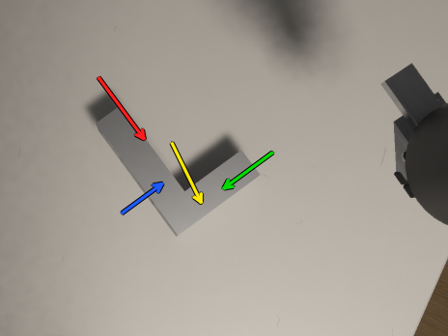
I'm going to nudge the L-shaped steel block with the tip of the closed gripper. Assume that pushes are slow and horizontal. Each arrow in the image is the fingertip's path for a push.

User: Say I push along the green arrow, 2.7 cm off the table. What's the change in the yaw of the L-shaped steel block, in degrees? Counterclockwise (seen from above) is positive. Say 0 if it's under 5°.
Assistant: -13
